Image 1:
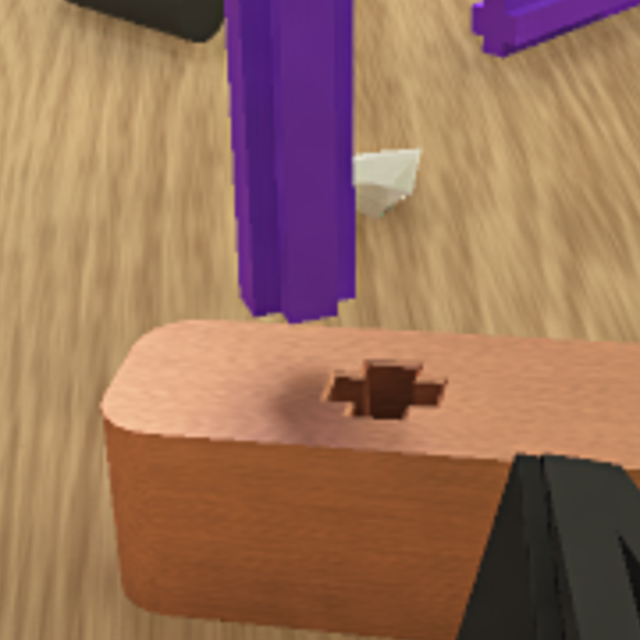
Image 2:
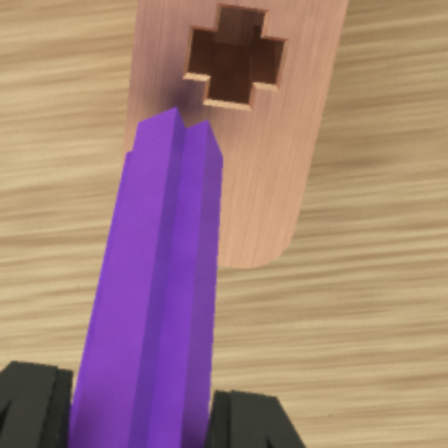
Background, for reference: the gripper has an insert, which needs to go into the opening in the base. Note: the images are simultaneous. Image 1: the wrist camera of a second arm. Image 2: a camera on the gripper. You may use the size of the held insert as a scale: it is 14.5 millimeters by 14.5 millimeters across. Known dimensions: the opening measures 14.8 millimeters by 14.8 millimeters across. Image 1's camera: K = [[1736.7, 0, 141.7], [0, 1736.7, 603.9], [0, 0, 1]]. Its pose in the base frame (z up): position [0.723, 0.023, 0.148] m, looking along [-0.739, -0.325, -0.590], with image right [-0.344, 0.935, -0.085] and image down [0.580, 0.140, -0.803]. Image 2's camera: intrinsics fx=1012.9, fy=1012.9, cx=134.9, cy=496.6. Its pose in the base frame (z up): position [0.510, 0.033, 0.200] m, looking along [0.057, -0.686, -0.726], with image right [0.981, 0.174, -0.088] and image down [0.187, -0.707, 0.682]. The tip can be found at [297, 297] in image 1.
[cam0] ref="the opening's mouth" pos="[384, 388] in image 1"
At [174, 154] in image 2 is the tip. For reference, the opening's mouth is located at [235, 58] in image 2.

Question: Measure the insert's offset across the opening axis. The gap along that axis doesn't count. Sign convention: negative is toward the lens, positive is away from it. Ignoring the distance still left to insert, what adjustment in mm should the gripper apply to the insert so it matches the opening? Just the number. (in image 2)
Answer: -12.9

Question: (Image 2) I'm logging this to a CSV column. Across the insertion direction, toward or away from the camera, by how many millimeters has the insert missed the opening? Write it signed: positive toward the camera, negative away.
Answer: -12.9

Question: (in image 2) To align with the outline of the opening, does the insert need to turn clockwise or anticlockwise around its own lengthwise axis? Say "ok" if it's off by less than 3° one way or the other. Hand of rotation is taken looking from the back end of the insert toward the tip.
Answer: Clockwise

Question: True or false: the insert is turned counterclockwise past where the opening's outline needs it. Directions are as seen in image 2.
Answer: True
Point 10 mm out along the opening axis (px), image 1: [384, 322]
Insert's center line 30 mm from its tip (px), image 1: [290, 84]
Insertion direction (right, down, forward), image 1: [0.09, 0.80, 0.59]
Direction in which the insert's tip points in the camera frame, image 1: [0.08, 0.80, 0.59]
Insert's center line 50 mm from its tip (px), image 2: [151, 322]
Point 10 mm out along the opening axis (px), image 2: [234, 82]
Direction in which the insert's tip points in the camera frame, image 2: [0.09, -0.68, 0.73]
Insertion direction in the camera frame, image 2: [0.09, -0.68, 0.73]
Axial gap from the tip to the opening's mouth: 9.0 mm
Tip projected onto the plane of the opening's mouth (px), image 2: [177, 131]
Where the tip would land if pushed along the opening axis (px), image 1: [299, 355]
